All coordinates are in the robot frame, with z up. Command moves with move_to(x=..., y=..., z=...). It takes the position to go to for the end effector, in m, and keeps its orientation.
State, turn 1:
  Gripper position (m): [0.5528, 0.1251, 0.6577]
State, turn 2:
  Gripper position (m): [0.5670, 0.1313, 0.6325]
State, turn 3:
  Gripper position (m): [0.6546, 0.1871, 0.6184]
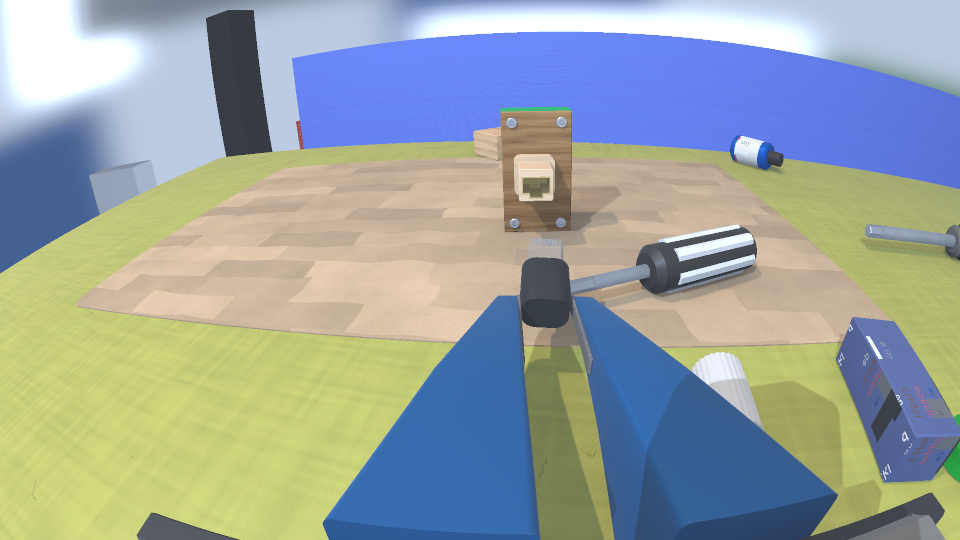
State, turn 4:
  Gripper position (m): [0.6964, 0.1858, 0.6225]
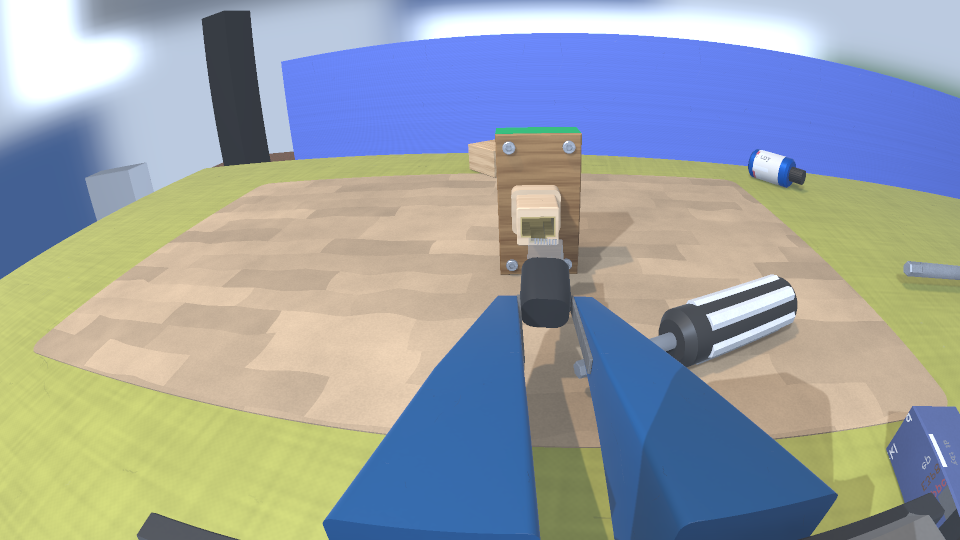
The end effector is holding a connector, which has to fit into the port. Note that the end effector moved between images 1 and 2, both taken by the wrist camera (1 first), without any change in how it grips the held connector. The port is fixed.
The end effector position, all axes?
[0.6964, 0.1858, 0.6225]

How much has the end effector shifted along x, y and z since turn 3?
[0.0418, -0.0013, 0.0041]
